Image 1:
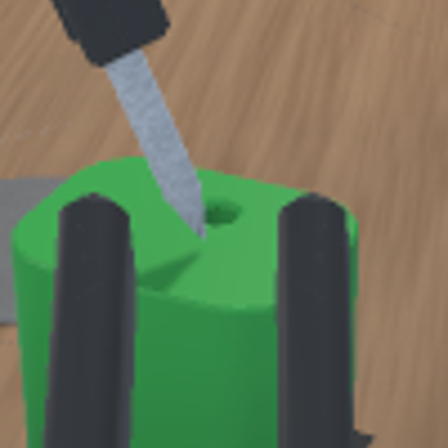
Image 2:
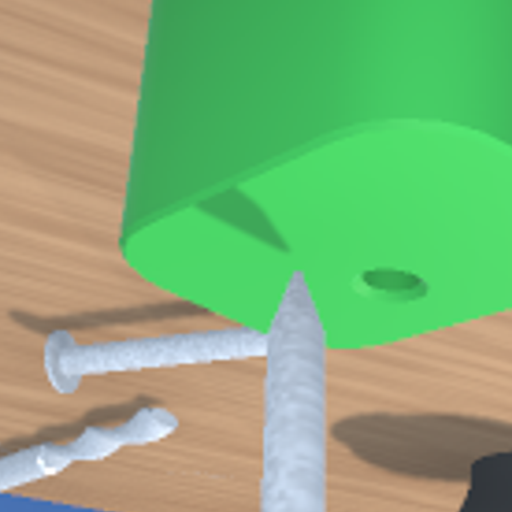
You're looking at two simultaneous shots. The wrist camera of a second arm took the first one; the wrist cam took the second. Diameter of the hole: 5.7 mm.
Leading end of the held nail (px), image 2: (297, 273)

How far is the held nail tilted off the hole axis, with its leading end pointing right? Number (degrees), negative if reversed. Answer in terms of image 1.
19.7

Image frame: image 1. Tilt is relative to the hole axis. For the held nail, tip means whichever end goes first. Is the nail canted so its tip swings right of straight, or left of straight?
Right
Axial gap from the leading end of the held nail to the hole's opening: 2 mm
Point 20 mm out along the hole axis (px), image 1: (214, 79)
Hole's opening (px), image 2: (389, 286)
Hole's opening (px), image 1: (216, 212)
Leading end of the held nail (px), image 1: (203, 237)

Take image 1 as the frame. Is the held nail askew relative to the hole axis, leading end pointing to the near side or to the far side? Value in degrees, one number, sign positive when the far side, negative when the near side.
1.4

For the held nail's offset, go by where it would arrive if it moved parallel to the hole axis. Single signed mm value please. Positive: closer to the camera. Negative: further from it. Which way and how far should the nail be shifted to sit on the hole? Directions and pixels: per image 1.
-10

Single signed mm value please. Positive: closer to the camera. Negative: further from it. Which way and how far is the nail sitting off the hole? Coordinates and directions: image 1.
10
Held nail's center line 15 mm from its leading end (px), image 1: (161, 144)
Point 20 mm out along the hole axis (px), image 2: (372, 489)
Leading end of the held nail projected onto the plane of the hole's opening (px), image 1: (203, 247)
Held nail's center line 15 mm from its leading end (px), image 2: (295, 403)
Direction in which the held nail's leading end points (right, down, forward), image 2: [0.00, -0.85, 0.52]
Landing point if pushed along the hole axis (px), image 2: (299, 256)
